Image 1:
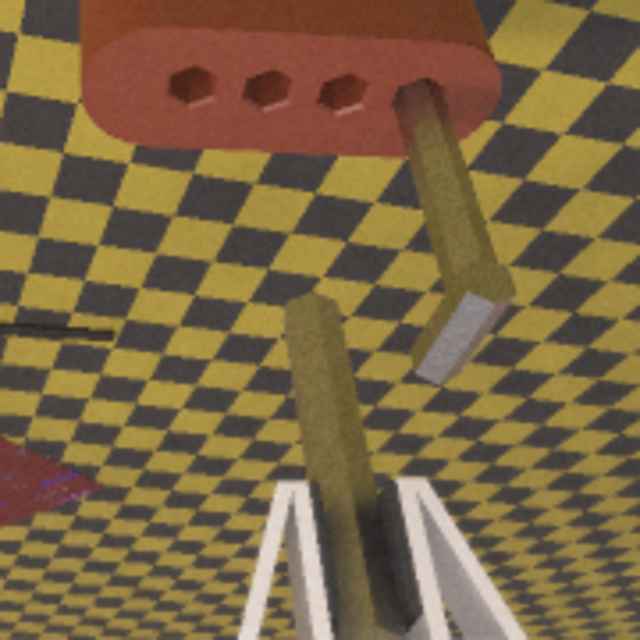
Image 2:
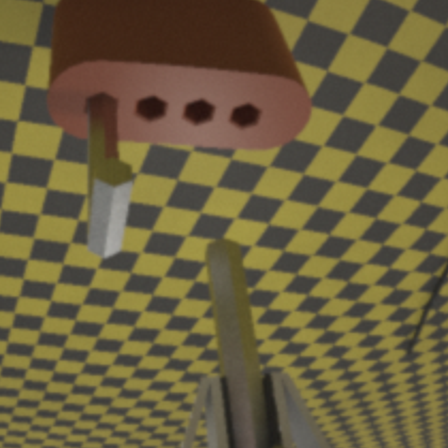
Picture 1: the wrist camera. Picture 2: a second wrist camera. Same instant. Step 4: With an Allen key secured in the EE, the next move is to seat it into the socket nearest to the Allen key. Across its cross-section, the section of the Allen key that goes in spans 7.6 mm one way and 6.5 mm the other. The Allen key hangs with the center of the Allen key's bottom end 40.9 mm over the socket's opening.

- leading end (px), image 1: (309, 308)
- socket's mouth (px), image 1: (268, 91)
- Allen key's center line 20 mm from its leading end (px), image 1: (333, 439)
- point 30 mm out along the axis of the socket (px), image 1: (293, 242)
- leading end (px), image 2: (221, 246)
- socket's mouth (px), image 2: (198, 112)
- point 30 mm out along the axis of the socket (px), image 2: (217, 204)
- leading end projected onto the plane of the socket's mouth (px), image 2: (196, 112)
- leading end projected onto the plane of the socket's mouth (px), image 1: (272, 91)
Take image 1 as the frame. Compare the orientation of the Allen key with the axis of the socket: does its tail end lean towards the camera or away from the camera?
towards
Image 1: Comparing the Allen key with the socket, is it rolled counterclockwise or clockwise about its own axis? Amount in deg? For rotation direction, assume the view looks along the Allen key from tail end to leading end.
6° counterclockwise
